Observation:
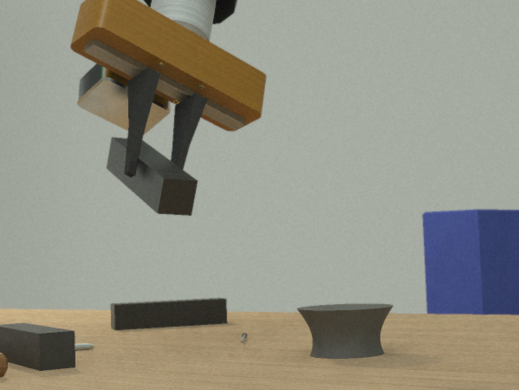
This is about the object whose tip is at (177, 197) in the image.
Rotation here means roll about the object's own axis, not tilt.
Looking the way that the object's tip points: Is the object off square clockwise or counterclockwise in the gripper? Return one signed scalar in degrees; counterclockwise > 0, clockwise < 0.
-19
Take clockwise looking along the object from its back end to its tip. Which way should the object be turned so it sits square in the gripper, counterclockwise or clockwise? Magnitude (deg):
counterclockwise, 19 deg
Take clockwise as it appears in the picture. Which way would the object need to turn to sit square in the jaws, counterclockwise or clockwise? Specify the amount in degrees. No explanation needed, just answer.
clockwise, 19 deg
